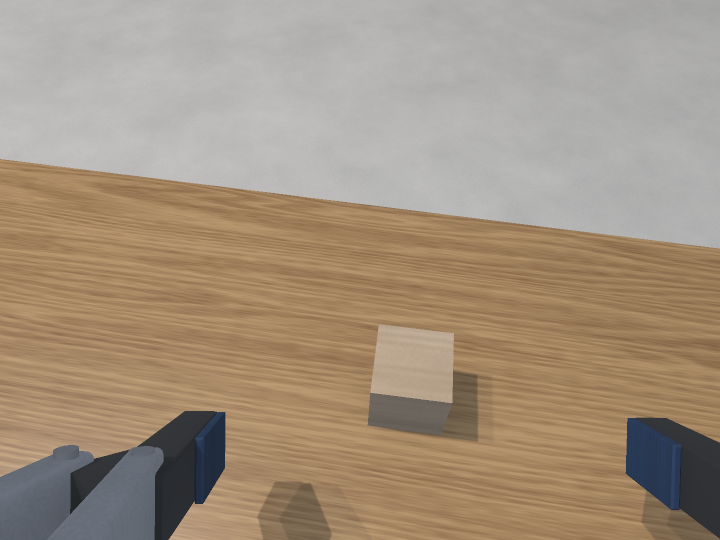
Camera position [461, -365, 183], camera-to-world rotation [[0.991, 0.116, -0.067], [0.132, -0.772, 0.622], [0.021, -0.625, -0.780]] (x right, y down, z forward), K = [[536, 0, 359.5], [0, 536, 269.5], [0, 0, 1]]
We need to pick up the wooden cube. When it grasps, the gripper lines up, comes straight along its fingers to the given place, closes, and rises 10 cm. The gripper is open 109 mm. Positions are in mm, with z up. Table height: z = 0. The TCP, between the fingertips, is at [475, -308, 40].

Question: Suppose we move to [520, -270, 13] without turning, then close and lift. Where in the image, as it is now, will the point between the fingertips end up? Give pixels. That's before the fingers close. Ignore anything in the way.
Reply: [553, 384]

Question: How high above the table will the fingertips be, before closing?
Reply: 13 mm

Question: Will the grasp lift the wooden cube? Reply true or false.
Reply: false

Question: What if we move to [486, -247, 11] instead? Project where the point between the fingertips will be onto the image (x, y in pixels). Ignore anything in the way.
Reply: [457, 322]

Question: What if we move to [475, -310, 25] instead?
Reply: [420, 470]
